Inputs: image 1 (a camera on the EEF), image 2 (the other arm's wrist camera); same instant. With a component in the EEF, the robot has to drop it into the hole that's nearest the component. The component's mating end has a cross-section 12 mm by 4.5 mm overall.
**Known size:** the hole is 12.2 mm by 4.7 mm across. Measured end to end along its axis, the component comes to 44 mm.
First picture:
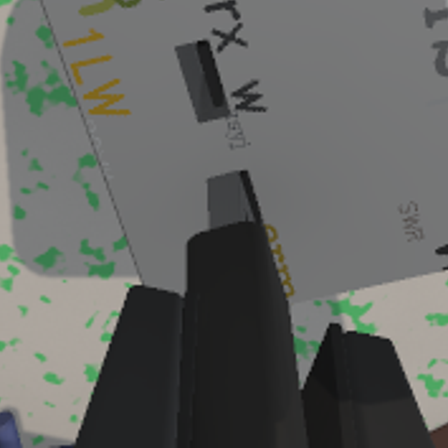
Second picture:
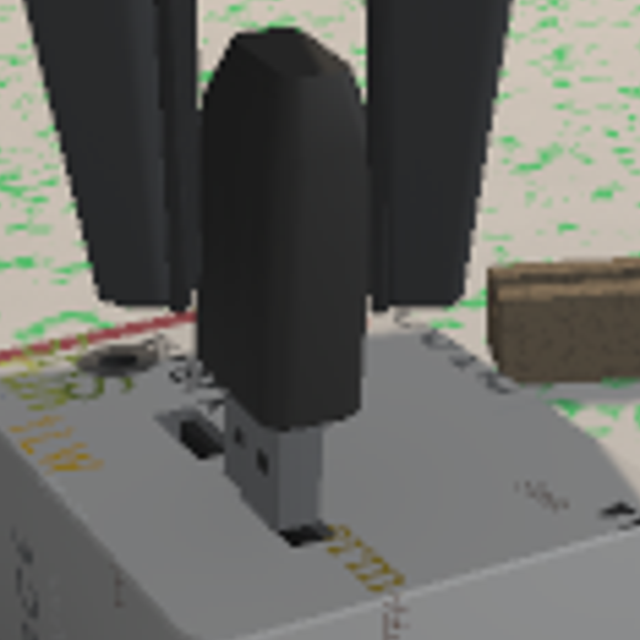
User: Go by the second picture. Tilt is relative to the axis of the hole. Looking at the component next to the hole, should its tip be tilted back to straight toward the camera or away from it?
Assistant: Its tip should be tilted back toward the camera.

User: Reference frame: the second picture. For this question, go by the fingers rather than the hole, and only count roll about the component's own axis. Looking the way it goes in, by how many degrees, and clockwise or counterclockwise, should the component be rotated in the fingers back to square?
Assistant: It should be rotated 31° clockwise back to square.

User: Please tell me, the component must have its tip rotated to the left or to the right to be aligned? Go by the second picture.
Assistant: To the right.

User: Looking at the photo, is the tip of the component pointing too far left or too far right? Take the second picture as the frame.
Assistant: It's pointing too far left.

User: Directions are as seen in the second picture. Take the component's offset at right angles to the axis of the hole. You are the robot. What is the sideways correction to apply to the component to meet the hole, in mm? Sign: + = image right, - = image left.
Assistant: +1.5 mm

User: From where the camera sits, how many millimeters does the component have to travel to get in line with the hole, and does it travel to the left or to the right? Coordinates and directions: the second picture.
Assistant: 1.5 mm, to the right

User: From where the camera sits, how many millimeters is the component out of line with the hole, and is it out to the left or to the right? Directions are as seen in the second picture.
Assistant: 1.5 mm, to the left

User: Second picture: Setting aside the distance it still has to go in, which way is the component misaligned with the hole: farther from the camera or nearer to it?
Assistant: Farther

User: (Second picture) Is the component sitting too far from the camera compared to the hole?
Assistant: Yes

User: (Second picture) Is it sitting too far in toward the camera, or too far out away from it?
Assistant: Too far out away from it
